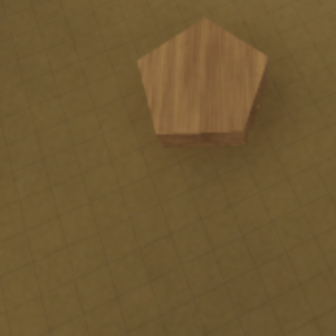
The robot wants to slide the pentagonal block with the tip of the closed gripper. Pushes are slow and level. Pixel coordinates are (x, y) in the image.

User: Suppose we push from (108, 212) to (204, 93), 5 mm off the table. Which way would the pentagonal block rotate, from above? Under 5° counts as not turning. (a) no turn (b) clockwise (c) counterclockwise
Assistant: a
